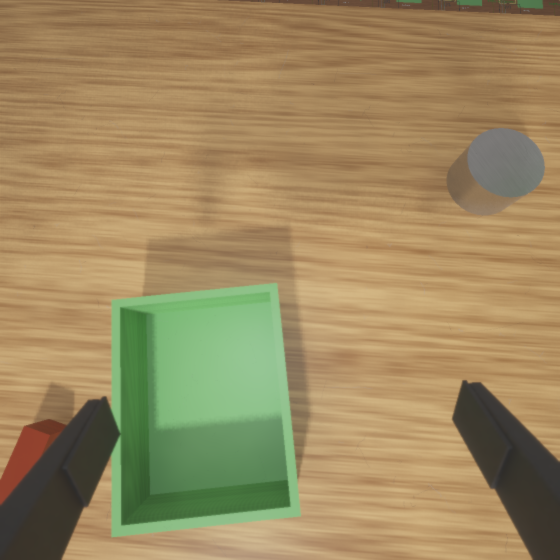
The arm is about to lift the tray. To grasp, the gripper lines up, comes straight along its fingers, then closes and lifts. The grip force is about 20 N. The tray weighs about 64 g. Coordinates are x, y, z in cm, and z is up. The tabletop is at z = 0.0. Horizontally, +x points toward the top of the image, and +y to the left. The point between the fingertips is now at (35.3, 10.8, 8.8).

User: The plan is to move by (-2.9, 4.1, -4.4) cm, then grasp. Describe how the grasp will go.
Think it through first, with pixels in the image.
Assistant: Open fingertips: (60, 469) and (315, 457)
Their height above the table: 4.4 cm
Way in: clear.
Between the pads: nothing. They close 0.4 cm short of it.
Answer: The fingers miss it, and close on air.

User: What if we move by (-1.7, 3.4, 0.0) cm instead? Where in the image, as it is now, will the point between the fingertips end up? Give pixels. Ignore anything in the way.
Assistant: (172, 466)

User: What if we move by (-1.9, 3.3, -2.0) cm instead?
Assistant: (194, 454)

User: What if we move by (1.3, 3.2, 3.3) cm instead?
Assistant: (143, 370)
